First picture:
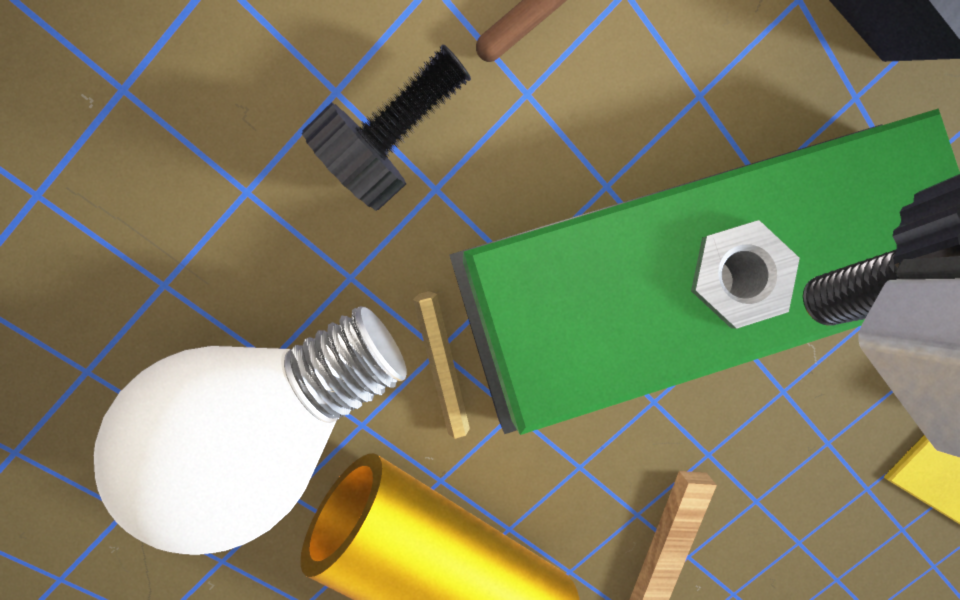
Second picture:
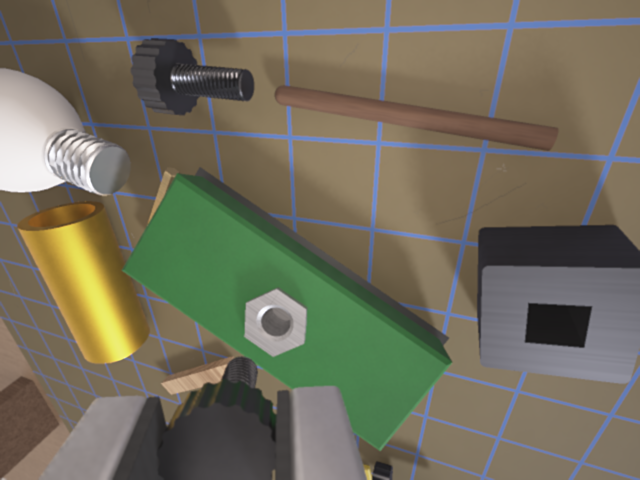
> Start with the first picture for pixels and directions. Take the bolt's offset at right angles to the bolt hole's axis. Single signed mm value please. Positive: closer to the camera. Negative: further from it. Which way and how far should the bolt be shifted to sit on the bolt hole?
0.8
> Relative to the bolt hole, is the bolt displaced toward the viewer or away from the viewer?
Away from the viewer
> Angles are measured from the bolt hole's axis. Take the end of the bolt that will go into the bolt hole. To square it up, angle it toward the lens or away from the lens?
Away from the lens
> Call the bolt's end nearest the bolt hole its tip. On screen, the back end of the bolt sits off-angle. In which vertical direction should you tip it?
Down
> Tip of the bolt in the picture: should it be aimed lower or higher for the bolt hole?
higher
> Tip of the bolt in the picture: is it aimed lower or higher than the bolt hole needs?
lower
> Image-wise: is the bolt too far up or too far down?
Too far down
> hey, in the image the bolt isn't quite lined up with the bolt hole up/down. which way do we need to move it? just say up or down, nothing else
up
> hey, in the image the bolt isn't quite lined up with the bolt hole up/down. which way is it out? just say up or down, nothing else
down
